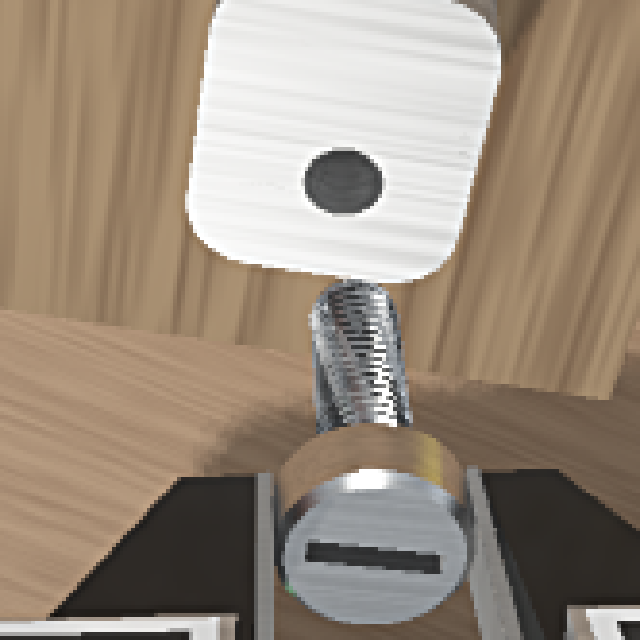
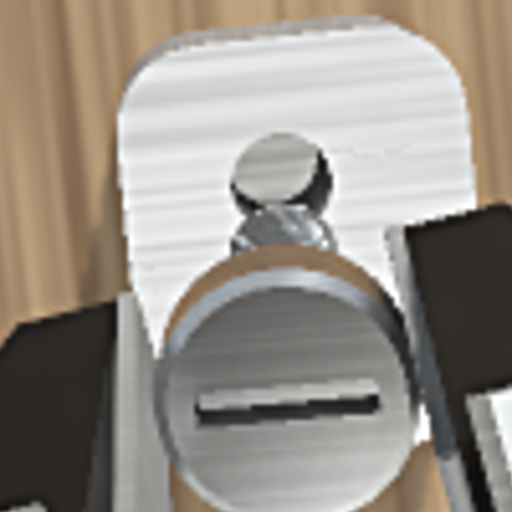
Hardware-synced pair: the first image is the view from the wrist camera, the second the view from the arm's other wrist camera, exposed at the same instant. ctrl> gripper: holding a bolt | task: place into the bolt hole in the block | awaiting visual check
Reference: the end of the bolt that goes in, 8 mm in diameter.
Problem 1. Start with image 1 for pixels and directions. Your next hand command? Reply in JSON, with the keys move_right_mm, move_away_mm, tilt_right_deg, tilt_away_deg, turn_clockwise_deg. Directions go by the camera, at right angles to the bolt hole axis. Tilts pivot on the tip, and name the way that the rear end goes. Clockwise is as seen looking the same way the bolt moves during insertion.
{"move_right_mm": -1.6, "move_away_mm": 1.8, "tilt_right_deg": -4, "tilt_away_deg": 5, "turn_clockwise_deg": 0}
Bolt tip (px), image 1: (354, 313)
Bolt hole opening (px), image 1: (343, 182)
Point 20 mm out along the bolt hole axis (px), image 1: (337, 304)
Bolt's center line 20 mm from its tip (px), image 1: (366, 453)
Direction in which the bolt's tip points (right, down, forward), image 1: [-0.03, -0.54, 0.84]
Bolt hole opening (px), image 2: (281, 183)
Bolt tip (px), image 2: (283, 256)
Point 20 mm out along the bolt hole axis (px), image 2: (296, 219)
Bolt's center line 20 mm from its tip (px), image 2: (285, 339)
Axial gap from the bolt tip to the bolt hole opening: 23.4 mm
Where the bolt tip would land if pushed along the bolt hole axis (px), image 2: (267, 209)
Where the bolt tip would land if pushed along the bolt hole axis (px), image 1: (359, 169)
